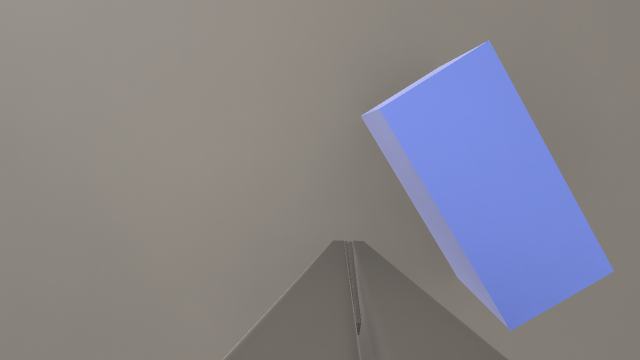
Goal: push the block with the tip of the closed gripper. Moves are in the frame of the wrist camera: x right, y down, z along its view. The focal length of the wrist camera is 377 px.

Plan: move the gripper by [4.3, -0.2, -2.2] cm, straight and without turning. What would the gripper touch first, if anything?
The block

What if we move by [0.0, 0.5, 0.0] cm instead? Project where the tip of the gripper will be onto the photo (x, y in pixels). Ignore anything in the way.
[347, 264]

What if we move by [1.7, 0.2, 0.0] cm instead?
[407, 254]

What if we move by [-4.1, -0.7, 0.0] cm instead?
[199, 223]
